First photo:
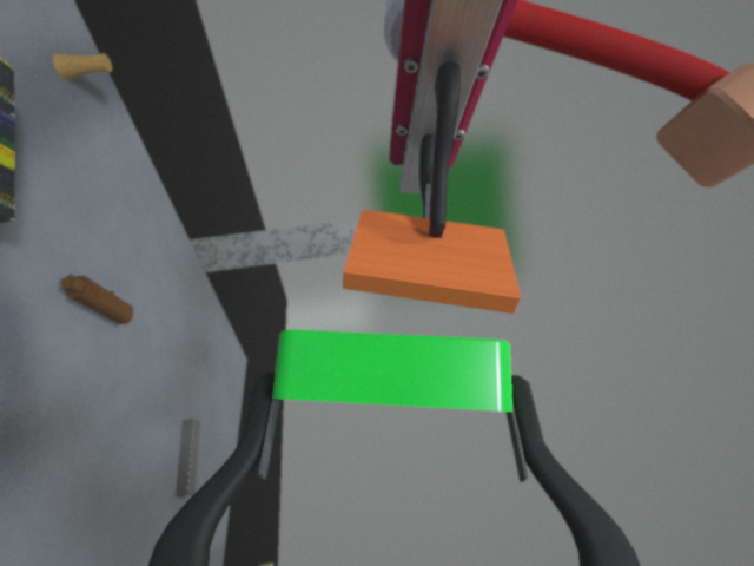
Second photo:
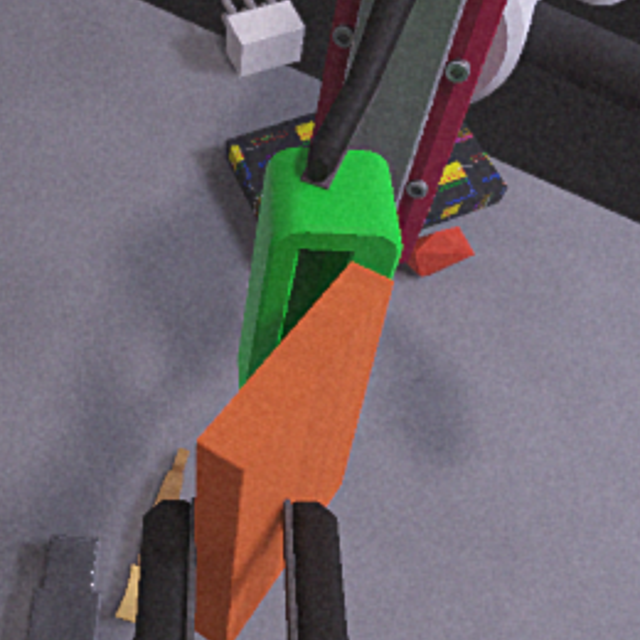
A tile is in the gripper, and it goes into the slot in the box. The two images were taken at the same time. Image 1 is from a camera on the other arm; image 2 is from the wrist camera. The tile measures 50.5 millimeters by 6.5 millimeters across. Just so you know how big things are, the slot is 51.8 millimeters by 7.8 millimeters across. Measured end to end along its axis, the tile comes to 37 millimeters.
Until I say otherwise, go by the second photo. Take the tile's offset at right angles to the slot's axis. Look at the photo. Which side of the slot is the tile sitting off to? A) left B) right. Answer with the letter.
B
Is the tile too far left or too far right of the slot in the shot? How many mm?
Right, 7.1 mm
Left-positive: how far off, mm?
-7.1 mm
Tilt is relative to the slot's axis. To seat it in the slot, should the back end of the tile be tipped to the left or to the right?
right
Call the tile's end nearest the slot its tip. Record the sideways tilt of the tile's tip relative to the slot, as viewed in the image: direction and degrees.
Right, 33°
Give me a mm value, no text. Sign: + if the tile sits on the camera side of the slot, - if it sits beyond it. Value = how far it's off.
8.0
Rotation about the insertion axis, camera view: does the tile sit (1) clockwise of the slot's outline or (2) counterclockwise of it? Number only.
2
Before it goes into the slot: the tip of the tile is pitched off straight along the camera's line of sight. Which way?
Away from the lens
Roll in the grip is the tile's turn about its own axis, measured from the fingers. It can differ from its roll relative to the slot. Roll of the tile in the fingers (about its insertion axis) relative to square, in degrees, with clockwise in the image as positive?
2°
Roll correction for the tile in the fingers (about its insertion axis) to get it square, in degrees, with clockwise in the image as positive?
-2°
